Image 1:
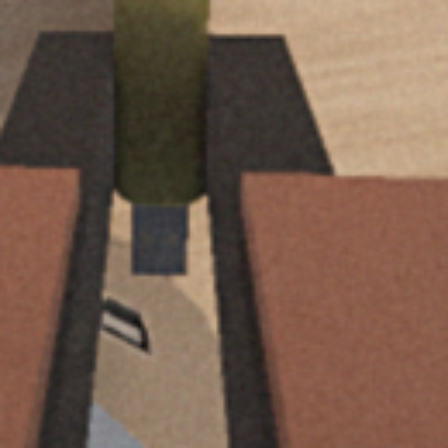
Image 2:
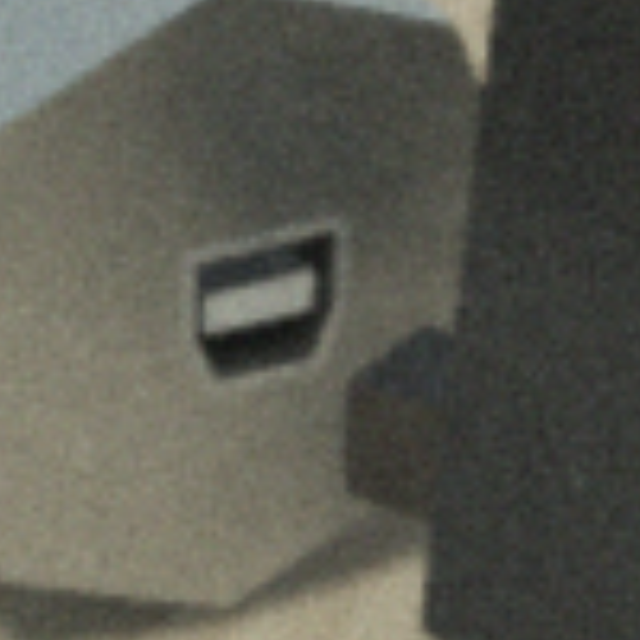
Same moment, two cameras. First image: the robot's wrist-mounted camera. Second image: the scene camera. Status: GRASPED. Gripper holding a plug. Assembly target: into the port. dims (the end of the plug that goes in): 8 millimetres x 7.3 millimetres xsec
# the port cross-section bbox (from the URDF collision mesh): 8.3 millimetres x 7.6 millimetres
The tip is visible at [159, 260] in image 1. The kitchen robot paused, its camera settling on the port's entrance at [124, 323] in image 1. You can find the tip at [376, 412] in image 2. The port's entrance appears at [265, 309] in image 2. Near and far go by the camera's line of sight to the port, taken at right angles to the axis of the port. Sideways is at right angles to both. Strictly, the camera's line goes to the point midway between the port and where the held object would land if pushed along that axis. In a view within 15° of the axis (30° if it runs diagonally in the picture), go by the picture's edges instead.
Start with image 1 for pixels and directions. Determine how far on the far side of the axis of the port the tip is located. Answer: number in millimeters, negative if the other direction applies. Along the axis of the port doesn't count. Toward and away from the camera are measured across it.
0.3
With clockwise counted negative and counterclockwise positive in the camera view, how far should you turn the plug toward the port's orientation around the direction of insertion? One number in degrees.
+7°
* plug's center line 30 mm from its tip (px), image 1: [161, 62]
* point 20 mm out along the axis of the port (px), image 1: [203, 217]
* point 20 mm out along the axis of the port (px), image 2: [444, 489]
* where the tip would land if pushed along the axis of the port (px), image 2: [283, 318]
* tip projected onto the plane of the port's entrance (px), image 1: [118, 315]
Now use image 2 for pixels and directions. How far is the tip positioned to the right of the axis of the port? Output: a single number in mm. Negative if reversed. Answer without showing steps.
0.3
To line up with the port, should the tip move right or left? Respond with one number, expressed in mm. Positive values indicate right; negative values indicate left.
-0.3
